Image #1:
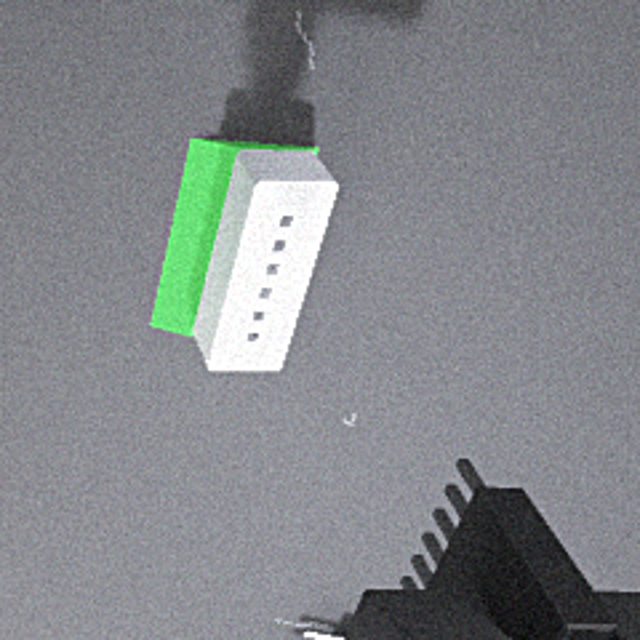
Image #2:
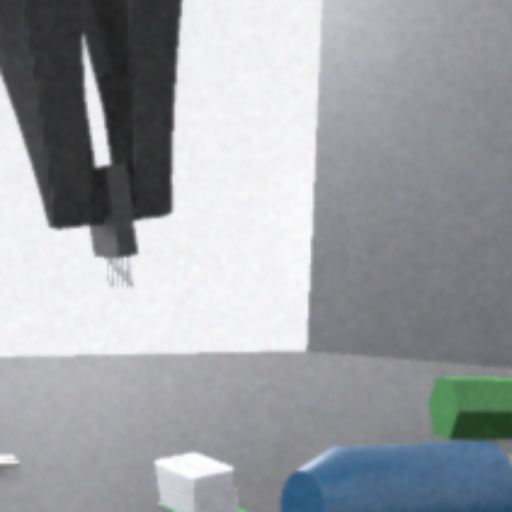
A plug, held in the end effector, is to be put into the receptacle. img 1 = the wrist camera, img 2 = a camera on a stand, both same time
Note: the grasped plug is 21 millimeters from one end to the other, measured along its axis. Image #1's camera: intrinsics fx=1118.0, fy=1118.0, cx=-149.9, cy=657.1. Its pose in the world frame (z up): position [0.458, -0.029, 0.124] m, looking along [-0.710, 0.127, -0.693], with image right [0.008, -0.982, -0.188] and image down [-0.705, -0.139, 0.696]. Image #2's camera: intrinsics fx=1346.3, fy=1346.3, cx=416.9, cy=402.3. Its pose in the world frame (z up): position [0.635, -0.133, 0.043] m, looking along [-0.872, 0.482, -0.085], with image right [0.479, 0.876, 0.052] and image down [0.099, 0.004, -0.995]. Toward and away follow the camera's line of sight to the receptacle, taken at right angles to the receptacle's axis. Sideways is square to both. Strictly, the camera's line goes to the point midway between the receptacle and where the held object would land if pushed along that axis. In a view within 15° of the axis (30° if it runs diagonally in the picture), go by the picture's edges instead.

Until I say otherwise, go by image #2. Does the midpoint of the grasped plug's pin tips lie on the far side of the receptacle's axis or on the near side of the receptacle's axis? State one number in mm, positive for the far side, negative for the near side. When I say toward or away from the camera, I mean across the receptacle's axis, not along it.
3.1
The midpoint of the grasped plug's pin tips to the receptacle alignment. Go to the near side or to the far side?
Near side
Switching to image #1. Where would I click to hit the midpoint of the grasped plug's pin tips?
[432, 523]
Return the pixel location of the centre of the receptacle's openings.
[269, 282]
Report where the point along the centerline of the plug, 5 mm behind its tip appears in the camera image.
[454, 561]
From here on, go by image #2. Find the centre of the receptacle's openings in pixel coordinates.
[193, 465]
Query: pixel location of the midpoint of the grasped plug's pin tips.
[120, 287]
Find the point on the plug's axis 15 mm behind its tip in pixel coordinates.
[107, 202]
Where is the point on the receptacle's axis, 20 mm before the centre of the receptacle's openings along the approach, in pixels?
[177, 356]
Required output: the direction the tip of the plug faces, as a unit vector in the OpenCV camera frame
[0.11, 0.98, 0.17]
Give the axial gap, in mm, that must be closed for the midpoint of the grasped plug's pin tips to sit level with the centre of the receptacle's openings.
33.2 mm
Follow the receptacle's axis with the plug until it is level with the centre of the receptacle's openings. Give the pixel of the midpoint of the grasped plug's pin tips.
[147, 468]
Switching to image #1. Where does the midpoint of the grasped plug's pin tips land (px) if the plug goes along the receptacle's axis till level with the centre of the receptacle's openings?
[319, 329]
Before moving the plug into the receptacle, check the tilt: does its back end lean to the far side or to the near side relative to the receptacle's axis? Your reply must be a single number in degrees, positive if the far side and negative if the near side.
0
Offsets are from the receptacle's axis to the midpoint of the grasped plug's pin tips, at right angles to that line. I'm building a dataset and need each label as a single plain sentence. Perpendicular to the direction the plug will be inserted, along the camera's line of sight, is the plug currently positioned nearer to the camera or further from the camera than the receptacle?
It is positioned further from the camera.
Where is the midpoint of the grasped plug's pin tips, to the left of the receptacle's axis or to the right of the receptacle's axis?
Right
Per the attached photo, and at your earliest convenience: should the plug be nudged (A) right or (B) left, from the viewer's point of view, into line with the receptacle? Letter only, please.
B
